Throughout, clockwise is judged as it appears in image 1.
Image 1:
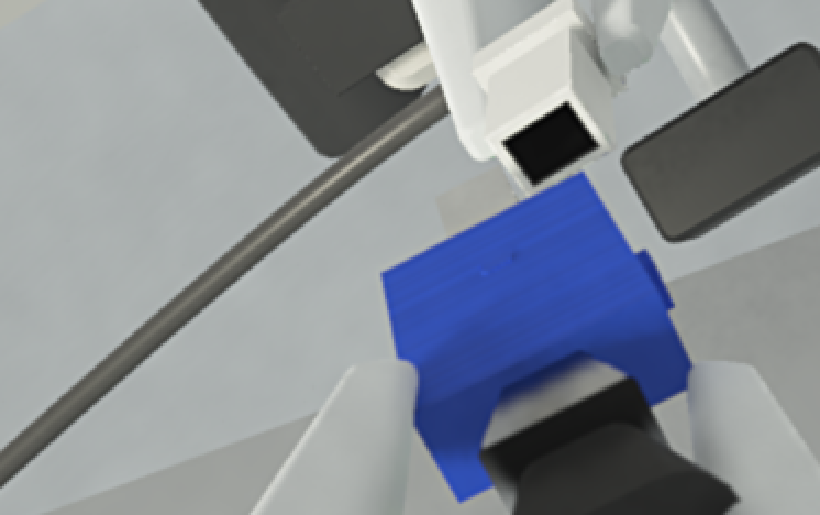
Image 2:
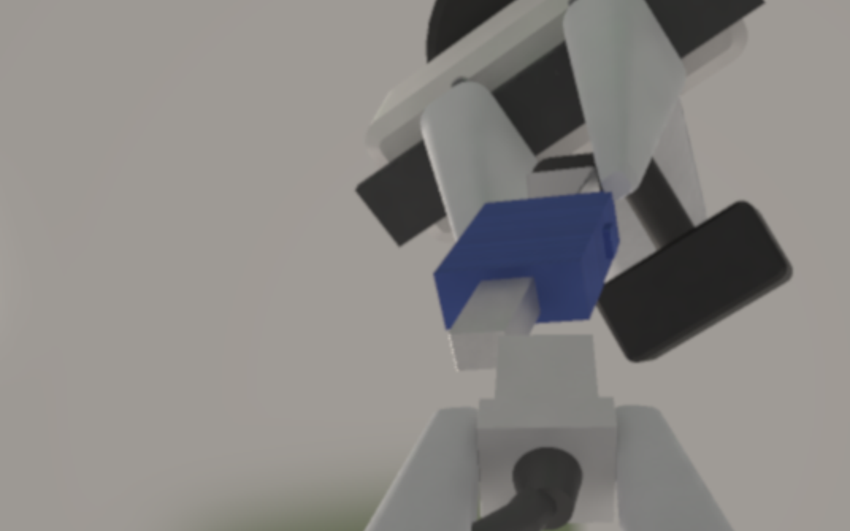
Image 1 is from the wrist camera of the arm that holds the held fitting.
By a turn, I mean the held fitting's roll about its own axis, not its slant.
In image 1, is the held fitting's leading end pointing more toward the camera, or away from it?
Away

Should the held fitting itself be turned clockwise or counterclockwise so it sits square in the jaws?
Clockwise

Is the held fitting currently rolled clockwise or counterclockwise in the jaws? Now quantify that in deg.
Counterclockwise, 25 degrees
